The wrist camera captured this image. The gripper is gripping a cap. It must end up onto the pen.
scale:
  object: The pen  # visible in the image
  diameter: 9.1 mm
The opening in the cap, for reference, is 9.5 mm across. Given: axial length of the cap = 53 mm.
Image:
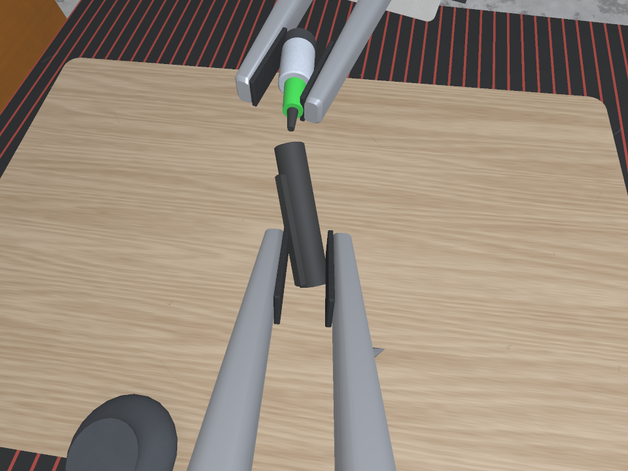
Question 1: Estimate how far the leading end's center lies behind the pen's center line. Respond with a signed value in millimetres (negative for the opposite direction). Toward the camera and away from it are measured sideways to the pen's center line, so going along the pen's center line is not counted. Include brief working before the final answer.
Leading end at (289, 145), pen at (290, 129)
Gap along the axis ≈ 7.4 mm
Pushed straight on, it lands at (290, 130)
Its miss has a component of 1.2 px away from the viewer
Scale that way ≈ 1.78 px/mm
Offset = 1.2 / 1.78 = 0.7 mm
Answer: 0.7
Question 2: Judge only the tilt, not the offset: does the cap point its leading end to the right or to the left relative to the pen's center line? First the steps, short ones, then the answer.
Leading end at (289, 145)
50 mm back along its center line: (313, 275)
If it were straight, that would be at (276, 270)
The difference has a component of 39.7 px to the right
At about 2.86 px/mm, that's 39.7 / 2.86 = 13.9 mm
Its back end leans asin(13.9 / 50) = 16° that way, so its leading end points to the left
Answer: left
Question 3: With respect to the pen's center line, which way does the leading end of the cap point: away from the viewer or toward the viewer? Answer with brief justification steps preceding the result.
If it were straight, the cap would be seen about 51° from end-on
It's seen about 78° from end-on
Its back end leans 78 - 51 = 27° away from the viewer, so its leading end points toward the viewer
Answer: toward
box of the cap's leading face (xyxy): [274, 141, 304, 149]
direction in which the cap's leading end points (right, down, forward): [-0.18, -0.98, -0.03]
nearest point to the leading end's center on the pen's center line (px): (289, 144)
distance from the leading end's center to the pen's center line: 0.7 mm
